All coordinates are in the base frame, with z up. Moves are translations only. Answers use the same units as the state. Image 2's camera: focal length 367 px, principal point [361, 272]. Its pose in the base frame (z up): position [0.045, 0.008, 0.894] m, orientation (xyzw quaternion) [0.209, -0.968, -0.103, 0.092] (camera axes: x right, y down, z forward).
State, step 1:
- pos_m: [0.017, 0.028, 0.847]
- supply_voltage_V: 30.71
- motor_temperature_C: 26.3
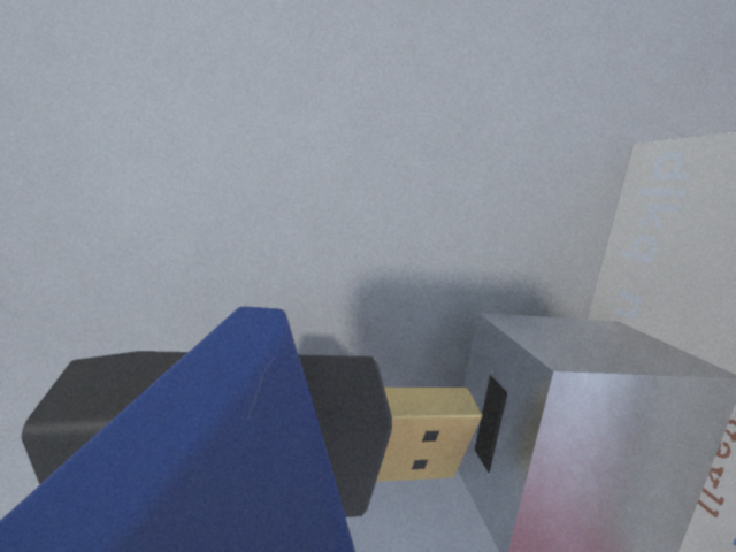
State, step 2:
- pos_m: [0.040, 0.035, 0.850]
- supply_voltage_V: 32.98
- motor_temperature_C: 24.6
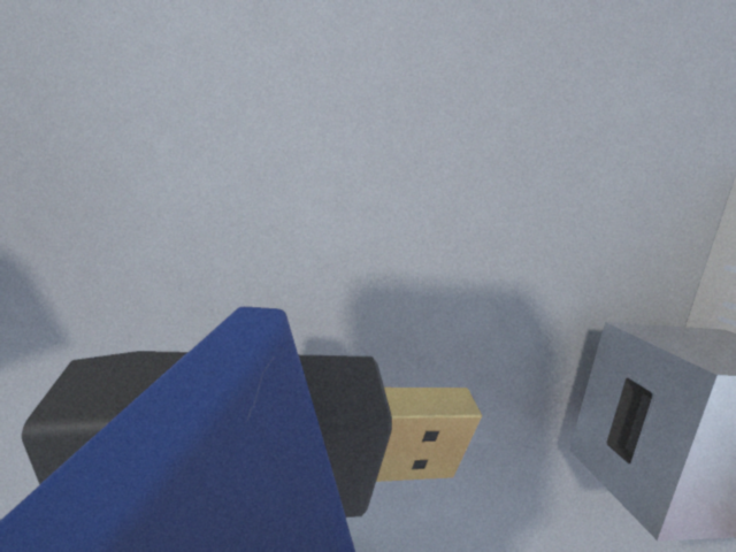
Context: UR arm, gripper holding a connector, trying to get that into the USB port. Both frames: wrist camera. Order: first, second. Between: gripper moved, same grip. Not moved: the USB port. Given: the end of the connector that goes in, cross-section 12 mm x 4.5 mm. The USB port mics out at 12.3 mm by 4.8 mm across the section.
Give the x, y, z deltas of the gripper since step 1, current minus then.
[0.023, 0.007, 0.003]
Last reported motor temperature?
24.6 C
